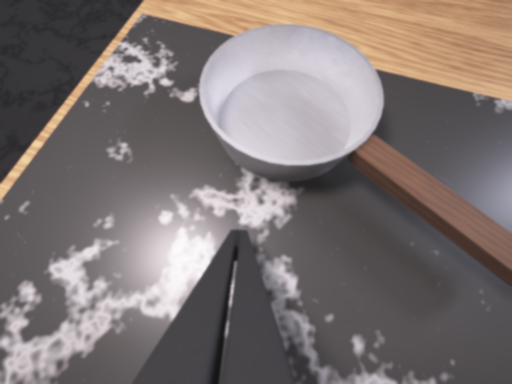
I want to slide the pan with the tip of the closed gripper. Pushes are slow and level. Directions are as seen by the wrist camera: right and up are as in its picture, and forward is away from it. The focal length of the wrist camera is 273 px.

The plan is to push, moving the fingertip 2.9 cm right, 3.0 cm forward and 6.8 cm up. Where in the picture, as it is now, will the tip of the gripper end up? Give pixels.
(277, 144)

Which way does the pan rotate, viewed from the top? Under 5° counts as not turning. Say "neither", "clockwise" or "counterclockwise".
neither

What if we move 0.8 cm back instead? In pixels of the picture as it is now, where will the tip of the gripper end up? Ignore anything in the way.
(238, 238)
